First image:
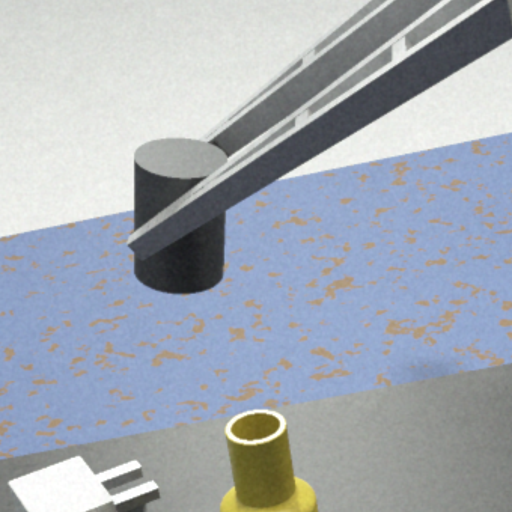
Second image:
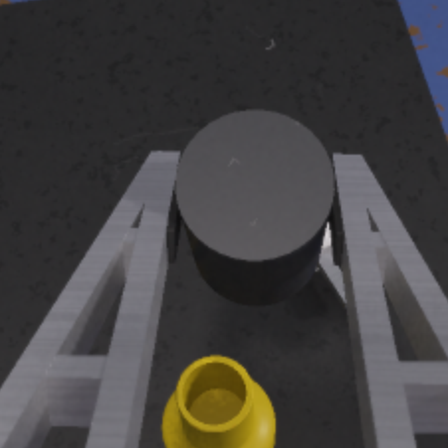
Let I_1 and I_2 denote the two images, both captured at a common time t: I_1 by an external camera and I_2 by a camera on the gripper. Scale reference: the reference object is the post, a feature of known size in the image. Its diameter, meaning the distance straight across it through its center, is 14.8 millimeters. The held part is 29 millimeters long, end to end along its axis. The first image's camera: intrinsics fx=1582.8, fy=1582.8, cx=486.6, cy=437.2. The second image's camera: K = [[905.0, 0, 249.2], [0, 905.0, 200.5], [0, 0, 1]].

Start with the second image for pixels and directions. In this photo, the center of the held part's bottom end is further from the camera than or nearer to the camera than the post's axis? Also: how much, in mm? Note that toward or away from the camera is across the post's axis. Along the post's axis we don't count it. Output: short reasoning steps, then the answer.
The second image: bottom at (256, 243), post at (214, 393)
The first image: bottom at (179, 272), post at (255, 426)
Let g be the gap along the axis, d the offset away from the second image's camera, and s the offset to the right in the second image
s ≈ 8.7 mm
In the second image it looks 22.0 mm out along the axis: 0.28 g + 0.96 d - 0.09 s = 22.0
In the first image it looks 37.8 mm out along the axis: 0.84 g + 0.04 d + 0.55 s = 37.8
Solving: g = 38.7 mm, d = 12.4 mm
=> 12.4 mm further
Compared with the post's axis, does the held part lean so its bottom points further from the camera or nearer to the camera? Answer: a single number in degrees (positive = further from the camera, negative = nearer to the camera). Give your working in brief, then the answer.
Bottom at (256, 243)
20 mm back along its center line: (255, 204)
If it were straight, that would be at (257, 181)
The difference has a component of 22.1 px nearer to the camera
At about 6.38 px/mm, that's 22.1 / 6.38 = 3.5 mm
Its back end leans asin(3.5 / 20) = 10° that way, so its bottom points further from the camera
=> 10
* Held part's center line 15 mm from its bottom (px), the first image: (180, 214)
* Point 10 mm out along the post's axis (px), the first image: (249, 391)
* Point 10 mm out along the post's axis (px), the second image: (212, 377)
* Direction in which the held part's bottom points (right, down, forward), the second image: [0.02, 0.31, 0.95]
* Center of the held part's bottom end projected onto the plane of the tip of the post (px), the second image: (256, 328)
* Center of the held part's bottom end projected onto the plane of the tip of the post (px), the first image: (204, 412)
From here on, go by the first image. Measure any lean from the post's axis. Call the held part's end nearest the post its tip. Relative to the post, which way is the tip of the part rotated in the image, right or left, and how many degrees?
Left, 10 degrees
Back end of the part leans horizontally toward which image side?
Right
